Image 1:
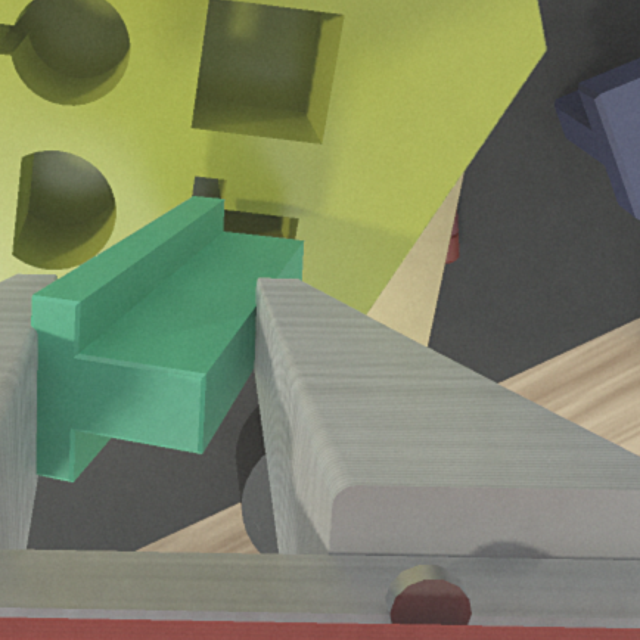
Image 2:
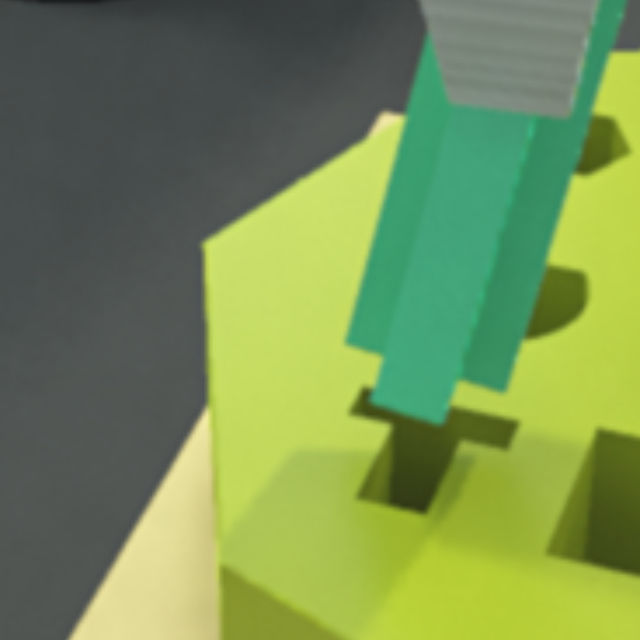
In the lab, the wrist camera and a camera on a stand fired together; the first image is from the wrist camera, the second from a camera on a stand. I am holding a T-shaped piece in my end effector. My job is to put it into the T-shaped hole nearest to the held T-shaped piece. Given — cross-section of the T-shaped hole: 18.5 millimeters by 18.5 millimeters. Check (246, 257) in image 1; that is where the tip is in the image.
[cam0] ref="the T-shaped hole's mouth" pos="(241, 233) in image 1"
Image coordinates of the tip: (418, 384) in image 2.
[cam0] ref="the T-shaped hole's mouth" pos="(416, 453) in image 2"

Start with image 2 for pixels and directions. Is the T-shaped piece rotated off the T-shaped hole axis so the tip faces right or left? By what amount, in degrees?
13 deg left
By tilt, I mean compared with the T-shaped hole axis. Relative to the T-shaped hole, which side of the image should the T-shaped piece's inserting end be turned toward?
Right
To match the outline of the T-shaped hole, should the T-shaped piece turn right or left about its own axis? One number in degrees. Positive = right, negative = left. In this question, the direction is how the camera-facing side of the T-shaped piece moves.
-6
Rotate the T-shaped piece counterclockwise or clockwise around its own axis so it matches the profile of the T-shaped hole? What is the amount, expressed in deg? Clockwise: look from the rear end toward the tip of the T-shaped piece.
6 deg clockwise
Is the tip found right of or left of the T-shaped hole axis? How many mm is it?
0 mm
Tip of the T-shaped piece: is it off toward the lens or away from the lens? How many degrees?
Toward the lens, 16°
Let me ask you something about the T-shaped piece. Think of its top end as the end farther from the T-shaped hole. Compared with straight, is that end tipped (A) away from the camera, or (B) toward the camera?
A
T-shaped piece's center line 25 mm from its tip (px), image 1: (207, 299)
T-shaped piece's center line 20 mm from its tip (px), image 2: (468, 210)
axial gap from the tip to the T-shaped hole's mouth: 10 mm
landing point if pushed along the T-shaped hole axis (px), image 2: (415, 453)
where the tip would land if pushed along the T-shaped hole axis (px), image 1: (241, 234)
